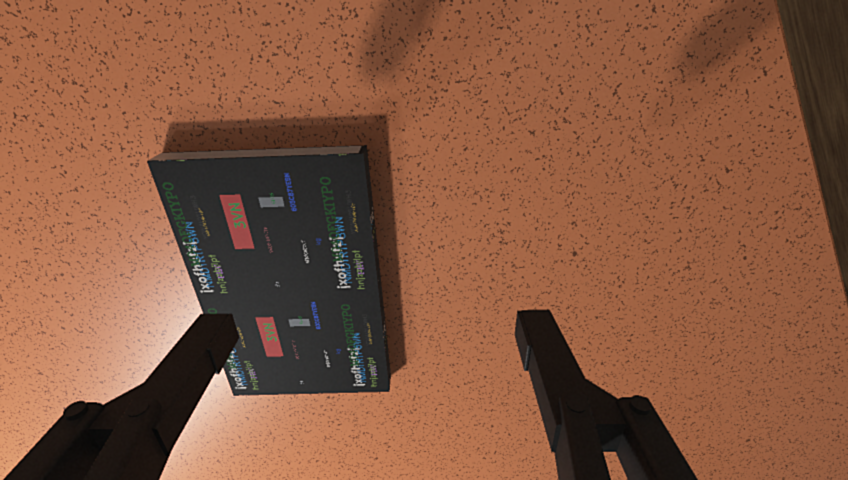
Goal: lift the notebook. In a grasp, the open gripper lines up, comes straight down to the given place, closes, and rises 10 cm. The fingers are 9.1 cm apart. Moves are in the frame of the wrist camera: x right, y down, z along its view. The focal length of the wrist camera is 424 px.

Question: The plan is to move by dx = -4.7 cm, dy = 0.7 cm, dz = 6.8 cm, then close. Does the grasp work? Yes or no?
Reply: Yes

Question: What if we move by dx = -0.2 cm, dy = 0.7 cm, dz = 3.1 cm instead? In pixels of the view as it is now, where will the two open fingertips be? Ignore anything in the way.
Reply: (264, 328) and (493, 326)
